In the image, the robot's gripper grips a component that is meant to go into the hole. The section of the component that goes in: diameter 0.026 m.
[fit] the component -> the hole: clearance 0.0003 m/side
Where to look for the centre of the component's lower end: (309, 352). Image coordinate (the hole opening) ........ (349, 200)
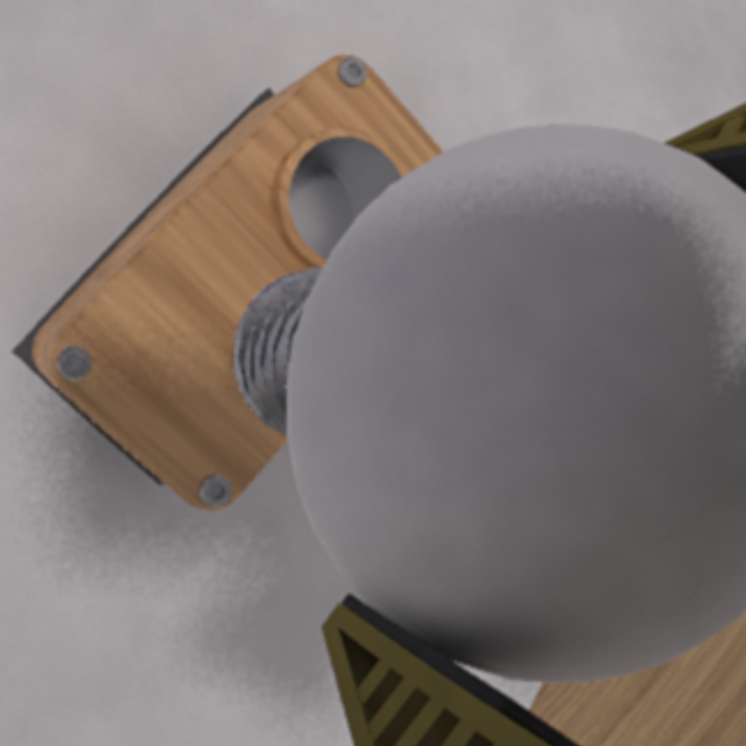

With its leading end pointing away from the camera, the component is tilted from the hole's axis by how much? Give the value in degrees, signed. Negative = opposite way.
-1
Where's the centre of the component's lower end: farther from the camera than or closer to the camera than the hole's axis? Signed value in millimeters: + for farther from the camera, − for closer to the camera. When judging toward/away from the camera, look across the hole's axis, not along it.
-28
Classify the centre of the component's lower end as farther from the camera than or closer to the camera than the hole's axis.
Closer
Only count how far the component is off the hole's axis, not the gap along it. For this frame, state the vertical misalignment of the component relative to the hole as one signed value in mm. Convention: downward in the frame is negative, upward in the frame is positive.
-25 mm
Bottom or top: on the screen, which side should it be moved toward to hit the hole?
top
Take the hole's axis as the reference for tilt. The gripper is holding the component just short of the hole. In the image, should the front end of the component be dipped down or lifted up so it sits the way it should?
down
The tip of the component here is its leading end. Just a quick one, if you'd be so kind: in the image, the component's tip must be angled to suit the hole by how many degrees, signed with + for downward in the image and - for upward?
+3°
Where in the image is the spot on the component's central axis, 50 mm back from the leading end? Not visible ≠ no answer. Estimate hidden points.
(517, 394)
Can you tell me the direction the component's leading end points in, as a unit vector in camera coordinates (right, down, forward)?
[-0.42, -0.04, 0.91]
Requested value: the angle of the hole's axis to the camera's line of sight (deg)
27°
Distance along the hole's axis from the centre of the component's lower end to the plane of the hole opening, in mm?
36 mm
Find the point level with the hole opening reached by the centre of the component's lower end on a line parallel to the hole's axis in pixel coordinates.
(235, 344)
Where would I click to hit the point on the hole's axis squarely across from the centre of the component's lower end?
(443, 174)
